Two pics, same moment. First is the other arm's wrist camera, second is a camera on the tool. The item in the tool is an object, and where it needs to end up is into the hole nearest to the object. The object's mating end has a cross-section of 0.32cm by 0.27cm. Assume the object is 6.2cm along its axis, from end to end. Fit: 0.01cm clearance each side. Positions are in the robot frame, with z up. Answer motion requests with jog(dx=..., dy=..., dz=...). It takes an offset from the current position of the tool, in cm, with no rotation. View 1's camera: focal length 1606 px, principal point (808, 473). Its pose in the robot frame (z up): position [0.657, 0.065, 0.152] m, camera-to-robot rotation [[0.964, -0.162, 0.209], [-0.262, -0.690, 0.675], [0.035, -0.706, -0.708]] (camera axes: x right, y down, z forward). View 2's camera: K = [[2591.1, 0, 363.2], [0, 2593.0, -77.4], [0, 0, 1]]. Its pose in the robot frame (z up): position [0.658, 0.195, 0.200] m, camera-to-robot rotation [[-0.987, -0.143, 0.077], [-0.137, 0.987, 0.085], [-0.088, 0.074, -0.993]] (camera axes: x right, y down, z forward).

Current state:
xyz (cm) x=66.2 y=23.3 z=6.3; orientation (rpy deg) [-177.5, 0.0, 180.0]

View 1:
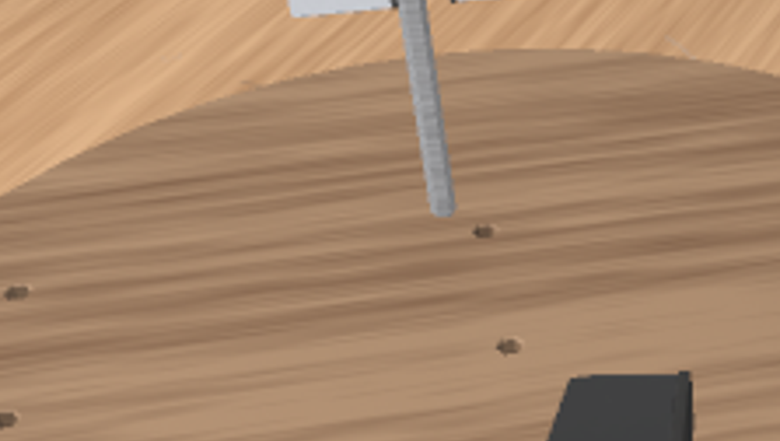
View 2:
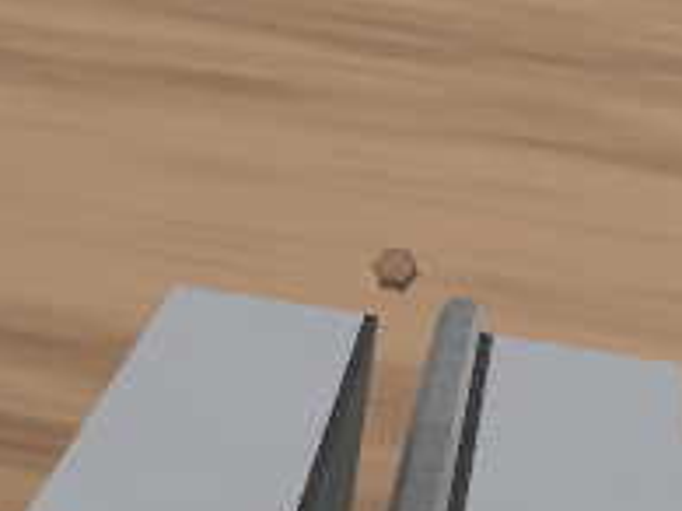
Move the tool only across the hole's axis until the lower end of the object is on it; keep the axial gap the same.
jog(dx=0.6, dy=0.3, dz=0.0)
